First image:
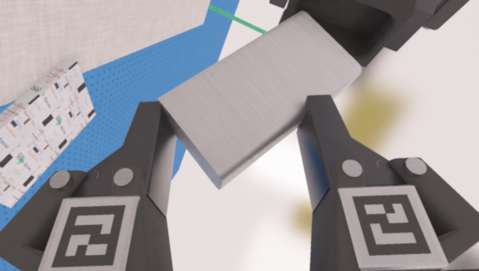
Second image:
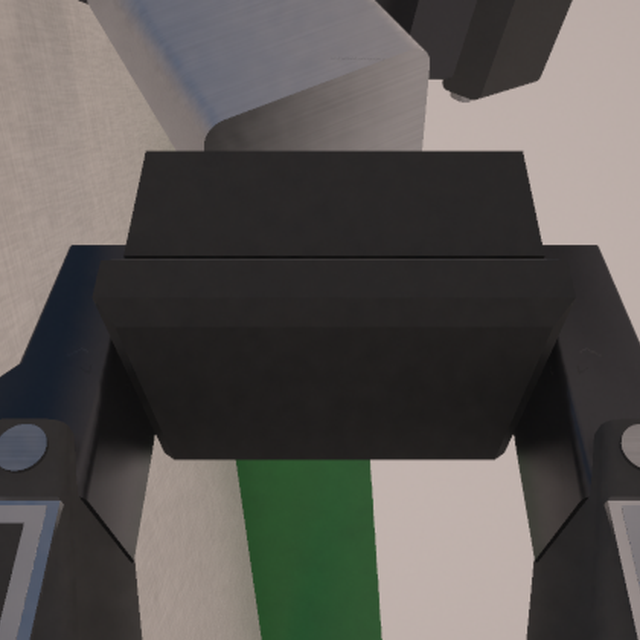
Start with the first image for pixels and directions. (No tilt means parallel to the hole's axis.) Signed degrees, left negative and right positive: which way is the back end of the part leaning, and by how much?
-28°
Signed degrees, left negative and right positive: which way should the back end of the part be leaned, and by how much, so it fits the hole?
+28°
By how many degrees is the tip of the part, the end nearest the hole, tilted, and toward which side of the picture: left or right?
28° to the right
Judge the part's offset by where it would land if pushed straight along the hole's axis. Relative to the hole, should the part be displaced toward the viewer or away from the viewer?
Toward the viewer
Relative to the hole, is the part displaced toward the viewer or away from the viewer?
Away from the viewer
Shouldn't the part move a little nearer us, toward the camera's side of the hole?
Yes
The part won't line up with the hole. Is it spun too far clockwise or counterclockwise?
It's spun 2° too far clockwise.
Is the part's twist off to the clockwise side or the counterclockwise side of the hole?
clockwise
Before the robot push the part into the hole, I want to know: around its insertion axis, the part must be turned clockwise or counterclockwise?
Counterclockwise
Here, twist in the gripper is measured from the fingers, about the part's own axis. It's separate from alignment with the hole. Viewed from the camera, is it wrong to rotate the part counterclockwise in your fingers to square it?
No
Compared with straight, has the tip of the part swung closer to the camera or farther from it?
farther
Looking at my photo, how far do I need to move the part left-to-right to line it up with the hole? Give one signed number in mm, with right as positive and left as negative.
+1.9 mm
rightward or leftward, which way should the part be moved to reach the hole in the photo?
rightward
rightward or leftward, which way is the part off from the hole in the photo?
leftward
